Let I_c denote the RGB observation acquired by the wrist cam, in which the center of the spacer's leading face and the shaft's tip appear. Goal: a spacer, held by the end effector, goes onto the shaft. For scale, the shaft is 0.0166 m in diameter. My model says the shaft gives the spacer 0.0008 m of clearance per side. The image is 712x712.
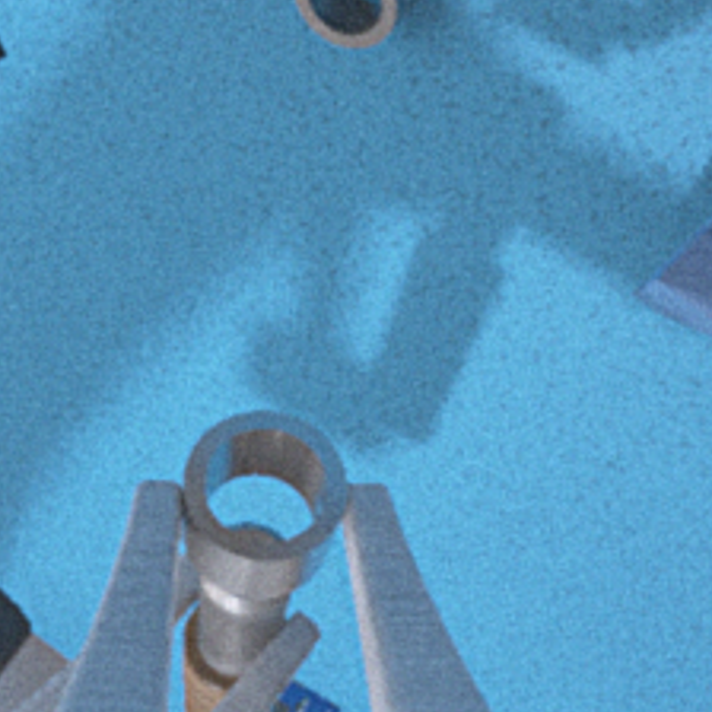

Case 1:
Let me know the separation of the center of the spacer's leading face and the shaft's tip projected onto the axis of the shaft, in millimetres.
9.4 mm
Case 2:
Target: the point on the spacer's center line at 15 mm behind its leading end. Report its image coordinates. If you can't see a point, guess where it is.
(264, 489)
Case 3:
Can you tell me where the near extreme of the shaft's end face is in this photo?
(243, 599)
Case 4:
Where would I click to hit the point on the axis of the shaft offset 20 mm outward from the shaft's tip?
(255, 522)
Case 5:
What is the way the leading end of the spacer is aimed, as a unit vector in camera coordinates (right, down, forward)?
[-0.09, 0.42, 0.90]
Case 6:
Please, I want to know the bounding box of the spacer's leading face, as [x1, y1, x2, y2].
[181, 458, 332, 599]
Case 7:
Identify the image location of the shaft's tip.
(248, 563)
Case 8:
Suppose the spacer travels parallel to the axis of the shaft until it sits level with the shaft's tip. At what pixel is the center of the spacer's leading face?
(254, 546)
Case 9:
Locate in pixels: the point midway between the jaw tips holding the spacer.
(262, 501)
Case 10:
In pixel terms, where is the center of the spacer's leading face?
(257, 527)
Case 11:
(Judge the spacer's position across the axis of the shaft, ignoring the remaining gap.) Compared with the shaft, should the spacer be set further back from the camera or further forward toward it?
Further forward
